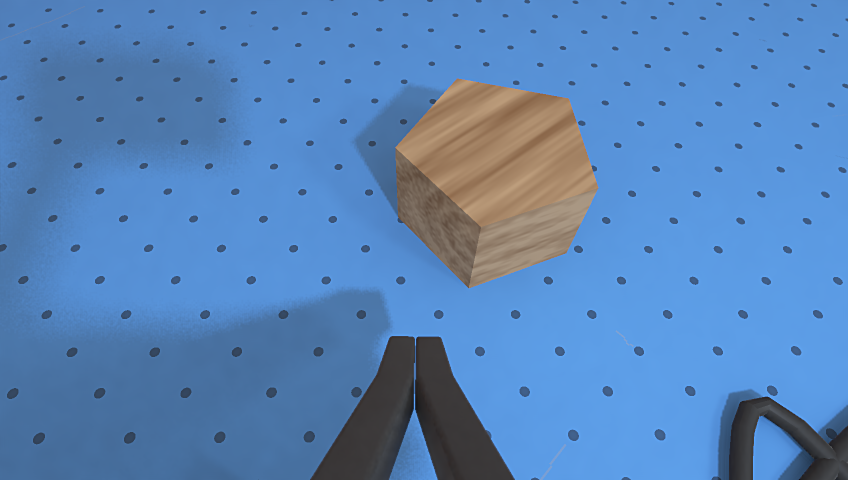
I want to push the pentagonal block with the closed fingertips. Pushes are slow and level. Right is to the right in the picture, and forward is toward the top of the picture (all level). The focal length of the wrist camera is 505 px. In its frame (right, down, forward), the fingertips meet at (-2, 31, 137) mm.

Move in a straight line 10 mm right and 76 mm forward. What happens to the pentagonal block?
It slides, and turns clockwise by about 25° (seen from above).

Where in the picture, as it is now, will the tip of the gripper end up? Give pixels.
(446, 147)

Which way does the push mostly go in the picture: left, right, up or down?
up

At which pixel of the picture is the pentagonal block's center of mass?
(492, 181)

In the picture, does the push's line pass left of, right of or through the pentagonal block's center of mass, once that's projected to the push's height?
Left of it
